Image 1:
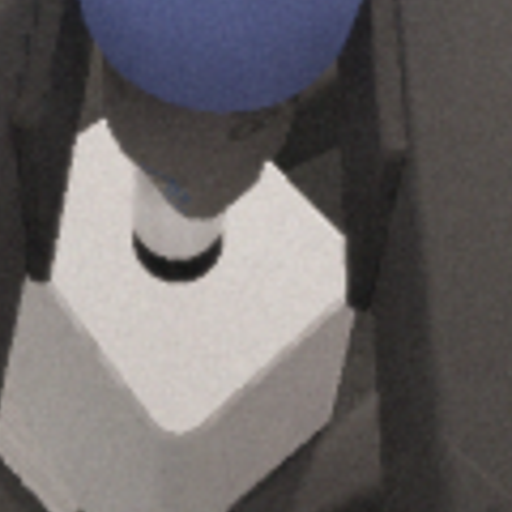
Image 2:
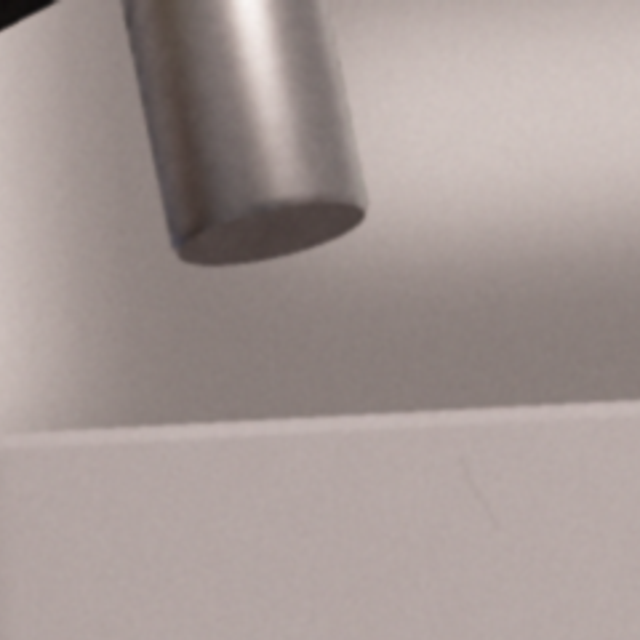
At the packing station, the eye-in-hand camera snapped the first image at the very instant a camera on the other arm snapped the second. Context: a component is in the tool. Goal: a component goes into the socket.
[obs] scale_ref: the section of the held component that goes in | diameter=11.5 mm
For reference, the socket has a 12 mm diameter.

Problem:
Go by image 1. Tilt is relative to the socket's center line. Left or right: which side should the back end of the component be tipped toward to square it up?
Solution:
Left
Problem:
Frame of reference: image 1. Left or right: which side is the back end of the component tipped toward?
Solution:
Right
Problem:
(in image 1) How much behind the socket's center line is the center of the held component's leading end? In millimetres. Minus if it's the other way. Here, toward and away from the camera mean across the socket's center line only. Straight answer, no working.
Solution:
-3.4
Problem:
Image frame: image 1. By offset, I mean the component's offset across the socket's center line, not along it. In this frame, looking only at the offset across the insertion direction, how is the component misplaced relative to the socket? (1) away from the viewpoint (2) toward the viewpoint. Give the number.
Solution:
2
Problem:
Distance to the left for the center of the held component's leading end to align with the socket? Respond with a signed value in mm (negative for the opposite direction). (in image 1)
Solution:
-0.2
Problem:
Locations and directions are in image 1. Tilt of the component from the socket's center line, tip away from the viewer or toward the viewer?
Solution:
away
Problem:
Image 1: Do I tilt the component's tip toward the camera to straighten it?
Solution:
Yes.
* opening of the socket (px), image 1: [178, 238]
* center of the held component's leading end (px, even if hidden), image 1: [177, 210]
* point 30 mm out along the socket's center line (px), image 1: [185, 91]
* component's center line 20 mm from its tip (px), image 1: [190, 135]
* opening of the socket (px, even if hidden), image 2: [322, 441]
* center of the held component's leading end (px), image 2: [271, 235]
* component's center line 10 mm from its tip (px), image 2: [236, 62]
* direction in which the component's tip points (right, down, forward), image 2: [0.20, 0.98, 0.02]
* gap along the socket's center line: 11.9 mm
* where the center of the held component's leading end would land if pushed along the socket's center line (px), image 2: [281, 447]
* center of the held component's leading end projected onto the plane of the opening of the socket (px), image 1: [175, 263]
